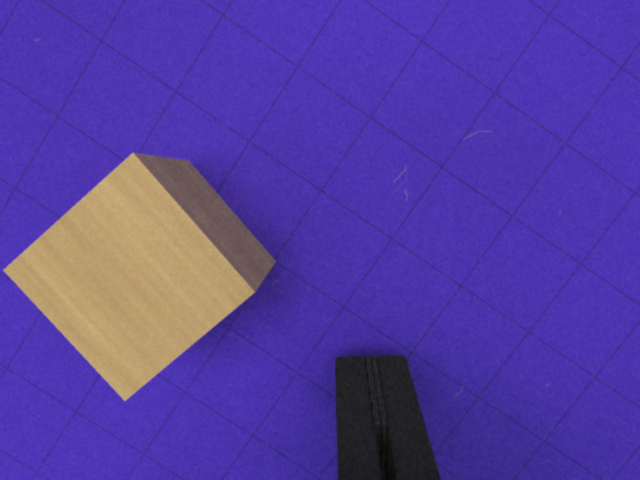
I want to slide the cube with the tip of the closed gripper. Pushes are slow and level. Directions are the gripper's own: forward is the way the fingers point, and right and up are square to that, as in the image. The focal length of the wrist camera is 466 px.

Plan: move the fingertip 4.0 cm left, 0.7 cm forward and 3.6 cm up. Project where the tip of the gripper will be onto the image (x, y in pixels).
(227, 264)

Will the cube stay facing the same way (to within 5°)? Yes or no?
No

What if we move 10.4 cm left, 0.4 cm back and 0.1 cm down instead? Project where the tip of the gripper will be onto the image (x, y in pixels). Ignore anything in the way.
(8, 405)

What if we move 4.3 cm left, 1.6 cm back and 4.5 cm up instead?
(188, 265)
